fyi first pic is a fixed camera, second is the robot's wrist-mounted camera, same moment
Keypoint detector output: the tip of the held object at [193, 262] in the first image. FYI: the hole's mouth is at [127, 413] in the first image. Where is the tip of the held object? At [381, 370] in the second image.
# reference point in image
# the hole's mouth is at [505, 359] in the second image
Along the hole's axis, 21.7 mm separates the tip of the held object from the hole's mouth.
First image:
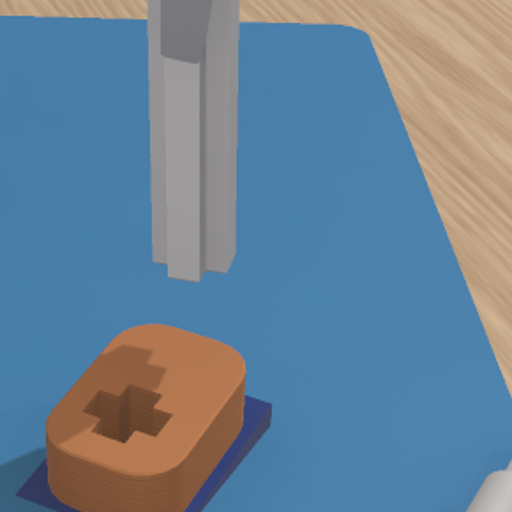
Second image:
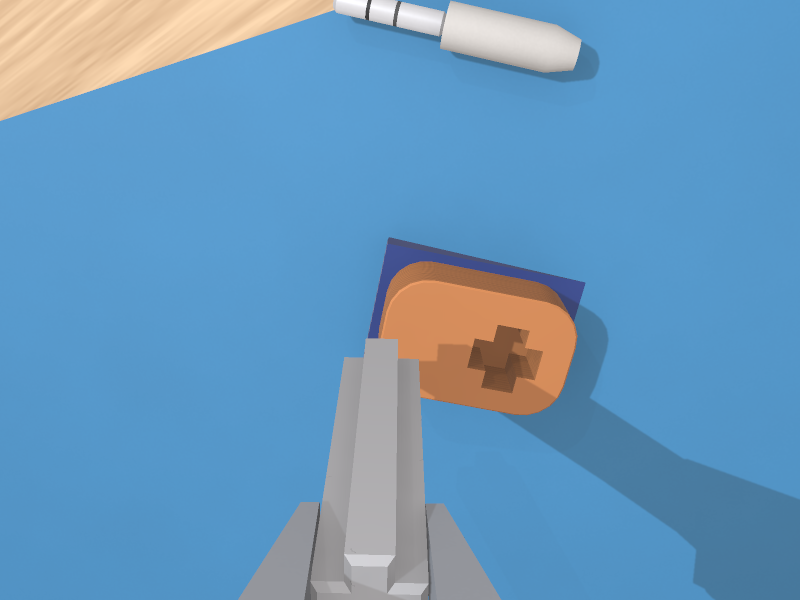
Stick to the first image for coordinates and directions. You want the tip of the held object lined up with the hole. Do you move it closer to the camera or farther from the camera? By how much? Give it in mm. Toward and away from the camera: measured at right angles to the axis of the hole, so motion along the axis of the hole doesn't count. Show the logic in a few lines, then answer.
The first image: leading end at [193, 262], hole at [127, 413]
The second image: leading end at [381, 370], hole at [505, 359]
Let g be the gap along the axis, d the offset away from the first image's camera, and s the offset to the right in the first image
s ≈ 15.5 mm
In the first image it looks 36.7 mm out along the axis: 0.75 g + 0.66 d - 0.02 s = 36.7
In the second image it looks -30.4 mm across the axis (right is positive): -1.0 d + 0.06 s = -30.4
Solving: g = 21.8 mm, d = 31.3 mm
=> Closer, 31.3 mm

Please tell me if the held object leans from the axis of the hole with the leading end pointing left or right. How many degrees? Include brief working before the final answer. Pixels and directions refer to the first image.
Leading end at [193, 262]
50 mm back along its center line: [193, 79]
If it were straight, that would be at [198, 80]
The difference has a component of 5.3 px left
At about 4.48 px/mm, that's 5.3 / 4.48 = 1.2 mm
Its rear end leans asin(1.2 / 50) = 1° that way, so its leading end points right
=> Right, 1 deg

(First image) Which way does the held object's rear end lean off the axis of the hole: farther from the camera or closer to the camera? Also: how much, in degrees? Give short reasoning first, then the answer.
If it were straight, the held object would be seen about 54° from end-on
It's seen about 55° from end-on
Its rear end leans 55 - 54 = 1° farther from the camera, so its leading end points closer to the camera
=> Farther, 1 deg

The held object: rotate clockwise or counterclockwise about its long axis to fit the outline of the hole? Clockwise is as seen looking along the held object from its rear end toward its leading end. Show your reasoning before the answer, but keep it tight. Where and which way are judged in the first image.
Across its leading end, its midline runs from [162, 257] to [226, 267]
Matched to the hole, that would run from [164, 254] to [224, 270]
So it's rolled about 10° counterclockwise
=> Clockwise
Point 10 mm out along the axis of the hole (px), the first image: [127, 380]
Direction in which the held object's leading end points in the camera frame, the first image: [0.08, 0.79, 0.60]
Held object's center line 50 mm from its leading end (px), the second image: [375, 487]
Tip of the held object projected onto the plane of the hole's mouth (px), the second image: [382, 336]
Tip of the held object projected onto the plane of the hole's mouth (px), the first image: [192, 332]
